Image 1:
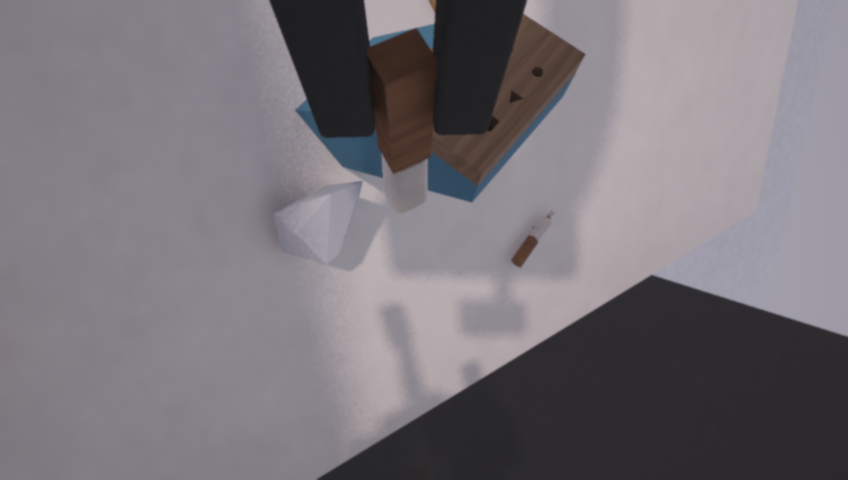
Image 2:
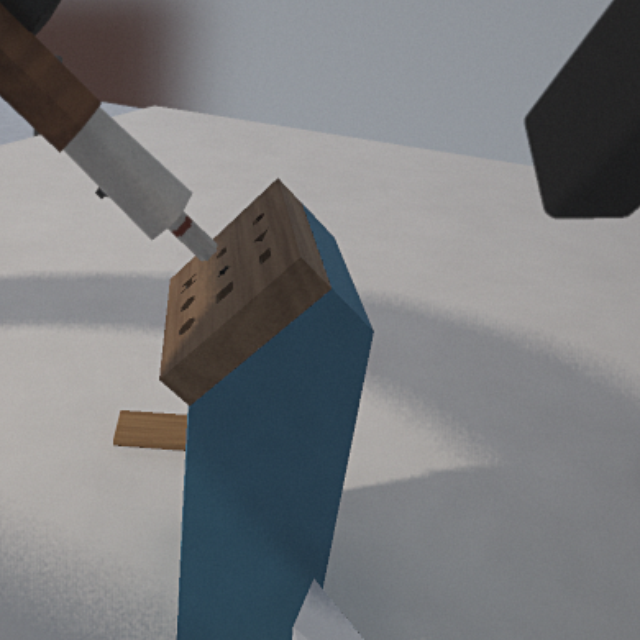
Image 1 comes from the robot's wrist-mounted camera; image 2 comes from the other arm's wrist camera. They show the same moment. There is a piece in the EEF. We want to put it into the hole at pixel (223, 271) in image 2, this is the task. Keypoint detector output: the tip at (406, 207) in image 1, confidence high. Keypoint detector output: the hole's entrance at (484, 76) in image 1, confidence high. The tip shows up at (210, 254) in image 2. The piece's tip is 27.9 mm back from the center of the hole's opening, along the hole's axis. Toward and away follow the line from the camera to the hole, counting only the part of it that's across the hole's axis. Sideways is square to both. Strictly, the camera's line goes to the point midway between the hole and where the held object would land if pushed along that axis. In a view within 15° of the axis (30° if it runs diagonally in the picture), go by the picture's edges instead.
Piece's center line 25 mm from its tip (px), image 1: (405, 172)
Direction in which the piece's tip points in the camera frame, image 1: [-0.03, 0.30, 0.95]
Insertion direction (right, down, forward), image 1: [-0.03, 0.30, 0.95]
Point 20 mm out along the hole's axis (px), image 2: (179, 228)
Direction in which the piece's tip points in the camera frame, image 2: [0.72, 0.61, 0.33]
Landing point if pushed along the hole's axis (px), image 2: (298, 339)
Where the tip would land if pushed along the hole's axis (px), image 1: (407, 235)
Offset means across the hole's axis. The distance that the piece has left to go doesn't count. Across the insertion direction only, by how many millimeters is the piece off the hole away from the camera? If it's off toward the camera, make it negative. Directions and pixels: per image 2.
-78.8 mm
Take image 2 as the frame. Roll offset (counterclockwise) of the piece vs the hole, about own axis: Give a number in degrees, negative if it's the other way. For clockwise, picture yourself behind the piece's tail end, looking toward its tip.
-22.5
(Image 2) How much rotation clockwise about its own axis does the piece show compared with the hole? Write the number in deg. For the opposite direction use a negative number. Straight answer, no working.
22.5
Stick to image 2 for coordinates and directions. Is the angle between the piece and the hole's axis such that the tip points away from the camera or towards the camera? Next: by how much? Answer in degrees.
0.0°
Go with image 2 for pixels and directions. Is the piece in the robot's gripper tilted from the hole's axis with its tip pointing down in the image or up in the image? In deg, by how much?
0.0°
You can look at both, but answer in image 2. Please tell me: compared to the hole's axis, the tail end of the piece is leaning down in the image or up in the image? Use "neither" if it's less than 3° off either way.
neither
